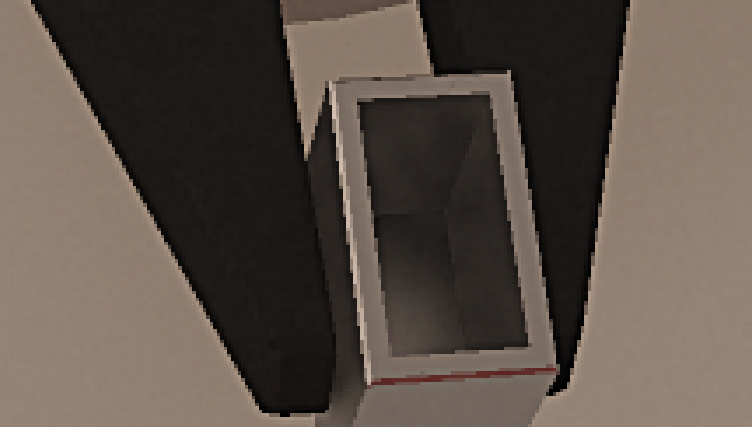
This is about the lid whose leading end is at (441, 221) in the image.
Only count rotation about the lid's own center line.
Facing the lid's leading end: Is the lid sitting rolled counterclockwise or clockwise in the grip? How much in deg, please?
0 degrees
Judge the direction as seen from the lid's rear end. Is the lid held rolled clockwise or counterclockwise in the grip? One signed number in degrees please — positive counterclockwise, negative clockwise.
0
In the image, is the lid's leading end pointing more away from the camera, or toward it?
Toward
